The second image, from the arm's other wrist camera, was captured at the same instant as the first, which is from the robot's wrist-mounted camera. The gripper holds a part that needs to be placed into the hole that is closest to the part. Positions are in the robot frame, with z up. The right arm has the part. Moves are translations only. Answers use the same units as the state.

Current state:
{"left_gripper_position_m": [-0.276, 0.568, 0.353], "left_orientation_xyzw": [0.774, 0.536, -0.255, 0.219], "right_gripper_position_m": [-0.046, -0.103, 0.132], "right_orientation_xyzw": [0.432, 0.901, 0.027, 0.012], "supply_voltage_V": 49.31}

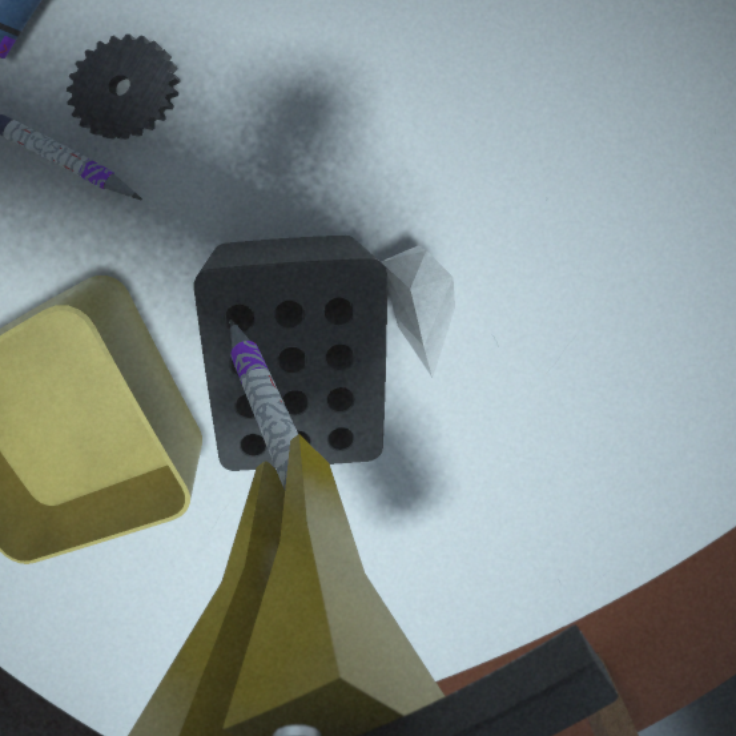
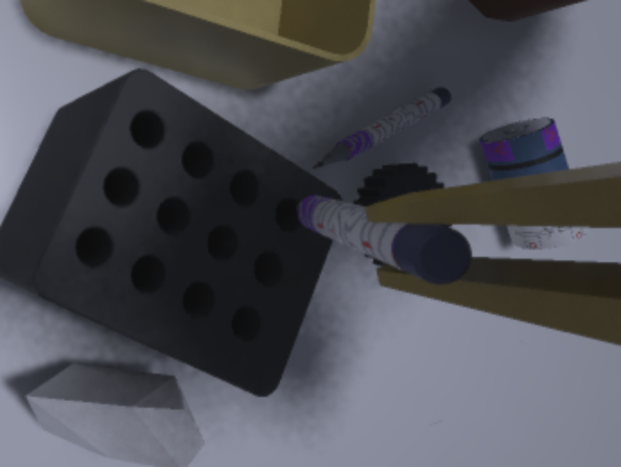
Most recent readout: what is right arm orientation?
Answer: [0.432, 0.901, 0.027, 0.012]
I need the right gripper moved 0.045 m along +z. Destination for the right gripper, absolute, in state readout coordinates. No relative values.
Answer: [-0.046, -0.103, 0.177]
